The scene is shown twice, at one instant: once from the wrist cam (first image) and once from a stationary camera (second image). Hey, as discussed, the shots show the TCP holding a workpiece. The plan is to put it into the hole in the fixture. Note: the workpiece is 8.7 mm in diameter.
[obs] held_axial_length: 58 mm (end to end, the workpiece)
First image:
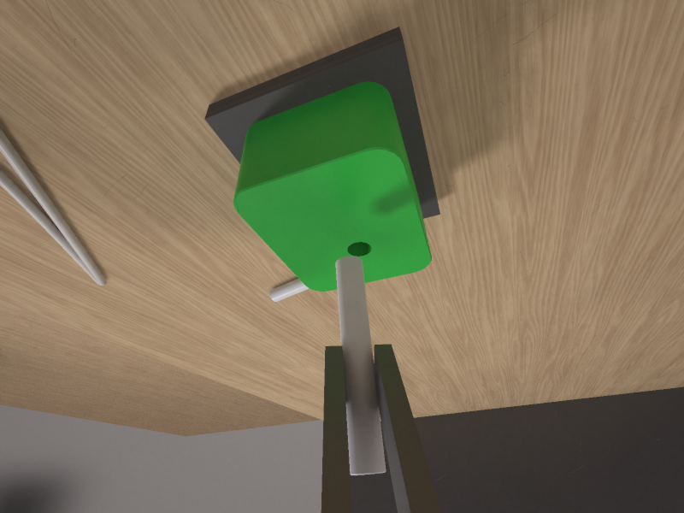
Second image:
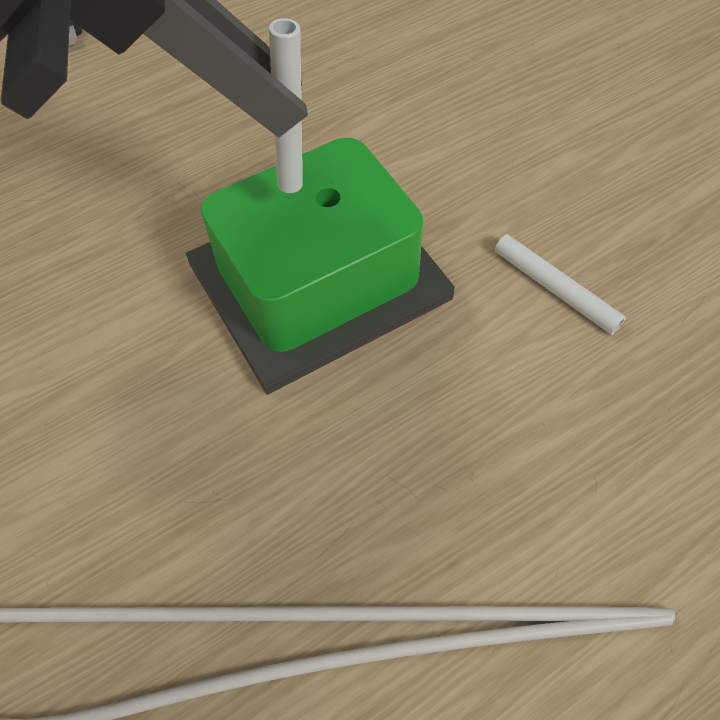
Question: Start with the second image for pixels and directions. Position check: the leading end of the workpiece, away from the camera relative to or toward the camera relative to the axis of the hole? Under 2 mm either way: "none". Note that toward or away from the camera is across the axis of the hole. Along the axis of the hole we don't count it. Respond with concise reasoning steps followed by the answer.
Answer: The second image: tip at (289, 183), hole at (328, 197)
The first image: tip at (348, 262), hole at (359, 249)
Let g be the gap along the axis, d the offset away from the second image's camera, and s the offset to the right in the second image
s ≈ -12.8 mm
In the second image it looks 5.6 mm out along the axis: 0.68 g + 0.74 d + 0.03 s = 5.6
In the first image it looks -3.7 mm across the axis (right is positive): 0.99 d - 0.14 s = -3.7
Solving: g = 14.8 mm, d = -5.5 mm
Answer: toward
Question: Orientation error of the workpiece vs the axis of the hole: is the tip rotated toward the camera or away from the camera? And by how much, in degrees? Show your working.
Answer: If it were straight, the workpiece would be seen about 44° from end-on
It's seen about 46° from end-on
Its rear end leans 46 - 44 = 2° away from the camera, so its tip points toward the camera
Answer: 2° toward
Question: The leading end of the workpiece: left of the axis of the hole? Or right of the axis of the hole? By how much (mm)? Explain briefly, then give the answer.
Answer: Tip at (289, 183), hole at (328, 197)
Gap along the axis ≈ 14.8 mm
Pushed straight in, it lands at (294, 213)
Its miss has a component of 35.6 px left
Scale that way ≈ 2.77 px/mm
Offset = 35.6 / 2.77 = 12.9 mm
Answer: 12.9 mm left
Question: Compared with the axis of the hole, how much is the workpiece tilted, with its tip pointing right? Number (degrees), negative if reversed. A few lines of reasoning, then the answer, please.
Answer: Tip at (289, 183)
50 mm back along its center line: (285, 53)
If it were straight, that would be at (271, 58)
The difference has a component of 14.4 px right
At about 3.54 px/mm, that's 14.4 / 3.54 = 4.1 mm
Its rear end leans asin(4.1 / 50) = 5° that way, so its tip points left
Answer: -5
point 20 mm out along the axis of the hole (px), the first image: (363, 296)
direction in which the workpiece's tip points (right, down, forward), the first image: [-0.07, -0.86, 0.50]
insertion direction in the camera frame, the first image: [-0.04, -0.82, 0.57]
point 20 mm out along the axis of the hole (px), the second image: (324, 156)
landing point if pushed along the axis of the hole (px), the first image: (346, 227)
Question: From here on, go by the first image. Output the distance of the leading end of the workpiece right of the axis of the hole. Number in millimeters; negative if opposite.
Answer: -4.0
